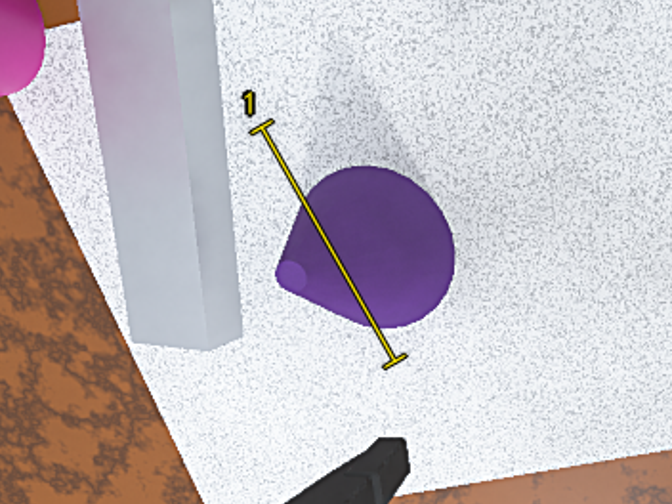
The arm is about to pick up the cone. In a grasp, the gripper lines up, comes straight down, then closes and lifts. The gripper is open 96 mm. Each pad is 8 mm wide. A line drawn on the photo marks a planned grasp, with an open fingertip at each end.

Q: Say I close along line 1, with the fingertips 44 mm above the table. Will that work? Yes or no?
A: Yes
